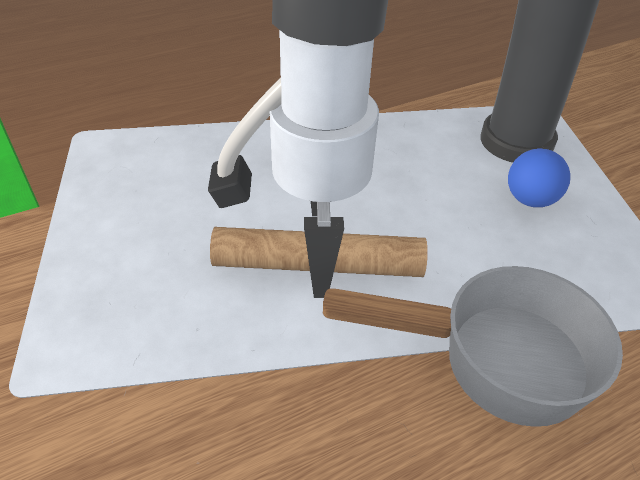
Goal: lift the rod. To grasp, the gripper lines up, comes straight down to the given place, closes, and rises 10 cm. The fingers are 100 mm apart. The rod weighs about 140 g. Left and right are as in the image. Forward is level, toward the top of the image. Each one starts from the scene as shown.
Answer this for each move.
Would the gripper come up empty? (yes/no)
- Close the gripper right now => no
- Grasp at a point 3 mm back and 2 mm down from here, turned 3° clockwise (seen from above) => no
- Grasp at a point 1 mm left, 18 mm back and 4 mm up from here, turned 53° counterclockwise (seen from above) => yes
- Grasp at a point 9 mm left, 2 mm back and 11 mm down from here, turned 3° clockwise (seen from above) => no
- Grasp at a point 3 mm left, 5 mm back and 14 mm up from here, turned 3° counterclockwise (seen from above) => yes
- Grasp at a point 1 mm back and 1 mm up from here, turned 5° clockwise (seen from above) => no
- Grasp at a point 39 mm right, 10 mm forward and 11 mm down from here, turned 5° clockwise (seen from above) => no
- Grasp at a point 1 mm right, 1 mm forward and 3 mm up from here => no
